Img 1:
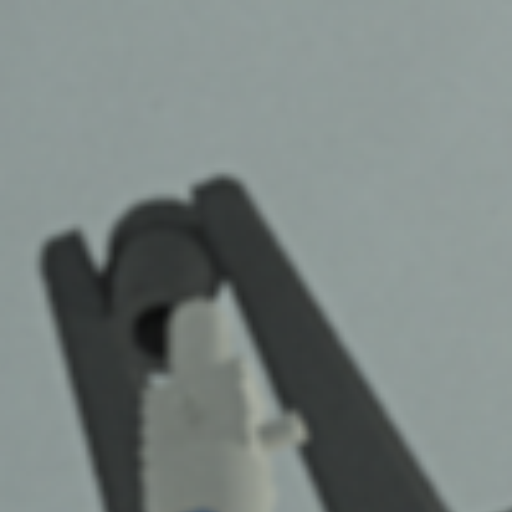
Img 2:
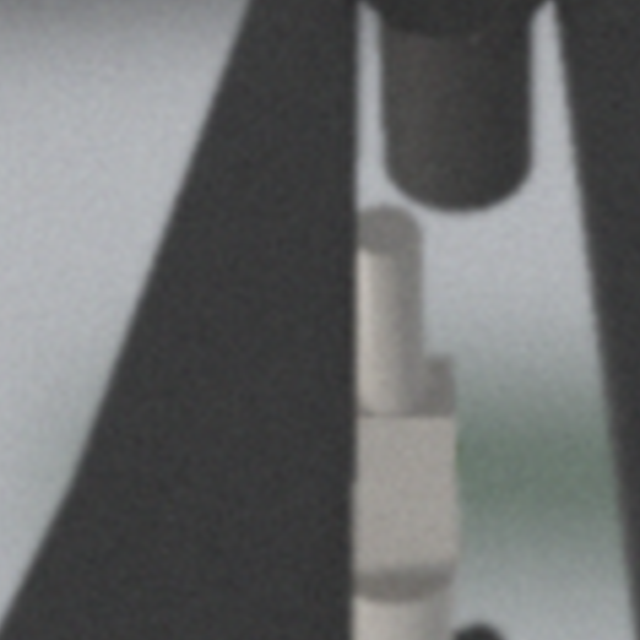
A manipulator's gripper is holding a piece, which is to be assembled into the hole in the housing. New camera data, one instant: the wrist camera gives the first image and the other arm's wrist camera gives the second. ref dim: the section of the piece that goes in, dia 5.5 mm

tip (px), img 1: (200, 324)
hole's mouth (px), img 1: (161, 331)
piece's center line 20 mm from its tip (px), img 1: (205, 424)
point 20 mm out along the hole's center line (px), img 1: (157, 413)
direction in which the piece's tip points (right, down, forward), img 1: [-0.03, -0.38, 0.92]
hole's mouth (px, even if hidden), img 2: (458, 160)
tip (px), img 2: (384, 229)
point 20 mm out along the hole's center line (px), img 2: (460, 361)
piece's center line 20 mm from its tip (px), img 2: (391, 433)
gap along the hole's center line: 9.4 mm
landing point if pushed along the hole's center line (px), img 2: (380, 132)
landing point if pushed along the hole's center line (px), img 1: (199, 289)

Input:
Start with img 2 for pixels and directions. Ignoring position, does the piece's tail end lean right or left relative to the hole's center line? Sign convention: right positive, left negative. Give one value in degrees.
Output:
0

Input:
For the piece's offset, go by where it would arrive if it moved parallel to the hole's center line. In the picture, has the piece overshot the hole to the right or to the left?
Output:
It has overshot to the left.

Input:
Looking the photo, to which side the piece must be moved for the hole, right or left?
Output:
Right

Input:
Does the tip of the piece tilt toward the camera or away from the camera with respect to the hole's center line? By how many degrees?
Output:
4 deg away

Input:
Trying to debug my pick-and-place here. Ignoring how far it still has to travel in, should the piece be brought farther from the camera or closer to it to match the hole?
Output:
Closer

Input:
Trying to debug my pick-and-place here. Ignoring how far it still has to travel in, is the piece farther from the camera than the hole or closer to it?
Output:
Farther

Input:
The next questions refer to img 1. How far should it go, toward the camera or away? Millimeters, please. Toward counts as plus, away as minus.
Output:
-4.7 mm

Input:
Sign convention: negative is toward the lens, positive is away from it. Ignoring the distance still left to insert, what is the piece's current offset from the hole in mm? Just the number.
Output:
-4.7
